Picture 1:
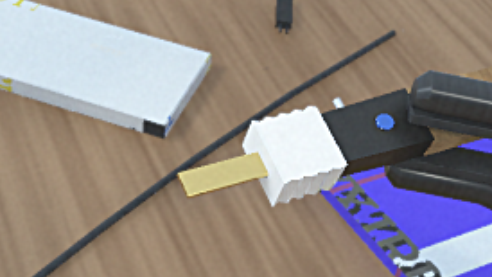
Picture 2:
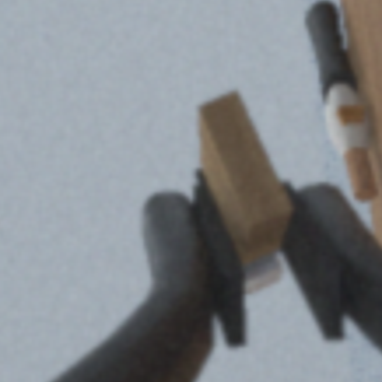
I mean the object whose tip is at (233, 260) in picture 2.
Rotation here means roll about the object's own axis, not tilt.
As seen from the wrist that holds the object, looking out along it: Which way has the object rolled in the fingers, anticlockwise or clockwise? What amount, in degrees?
Anticlockwise, 18 degrees
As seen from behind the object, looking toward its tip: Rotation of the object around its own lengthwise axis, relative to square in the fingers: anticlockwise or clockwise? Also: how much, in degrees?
Anticlockwise, 18 degrees
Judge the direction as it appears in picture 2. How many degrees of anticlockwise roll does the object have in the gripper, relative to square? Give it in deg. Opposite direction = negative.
+18
